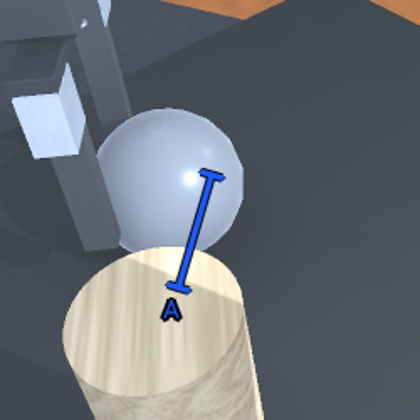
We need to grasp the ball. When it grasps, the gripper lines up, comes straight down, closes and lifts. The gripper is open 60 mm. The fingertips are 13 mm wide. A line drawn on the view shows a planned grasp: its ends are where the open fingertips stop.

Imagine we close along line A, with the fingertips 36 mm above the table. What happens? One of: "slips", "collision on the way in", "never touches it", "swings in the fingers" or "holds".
collision on the way in
